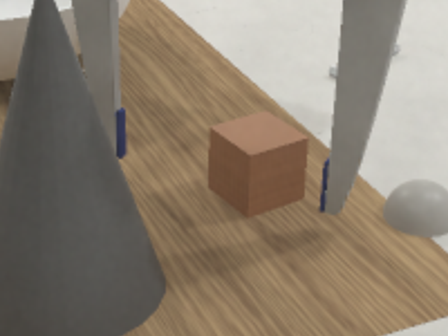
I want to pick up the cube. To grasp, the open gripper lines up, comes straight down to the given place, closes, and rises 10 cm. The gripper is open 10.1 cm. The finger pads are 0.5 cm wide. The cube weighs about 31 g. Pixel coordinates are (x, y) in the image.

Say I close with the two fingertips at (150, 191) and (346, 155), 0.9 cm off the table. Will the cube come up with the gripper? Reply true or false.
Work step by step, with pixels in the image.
Way in: clear.
The fingers overlap it by 2.3 cm from their tips.
Width at the pads: 3.3 cm
Once gripped, the pads press on it about 10° from head-on.
Weight: about 31 g
Center of mass: (257, 163), 0.4 cm horizontally from the middle of where it's gripped
The pads can hold that.
Answer: true
